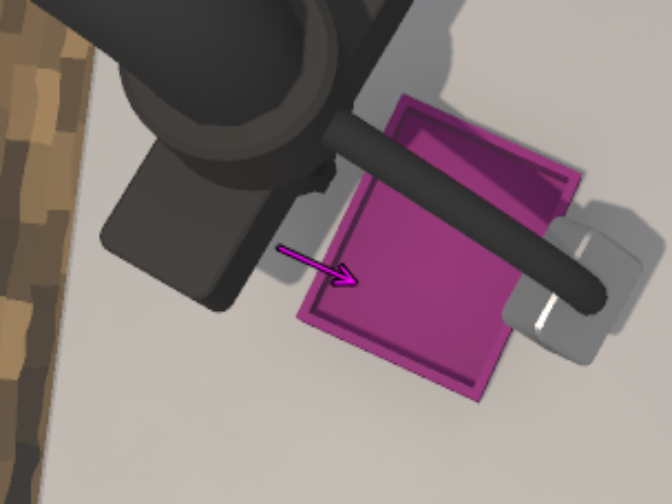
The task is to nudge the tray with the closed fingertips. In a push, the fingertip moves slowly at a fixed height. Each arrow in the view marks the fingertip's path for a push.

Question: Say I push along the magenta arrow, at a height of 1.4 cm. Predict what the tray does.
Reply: It slides, and turns counterclockwise by about 15° (seen from above).
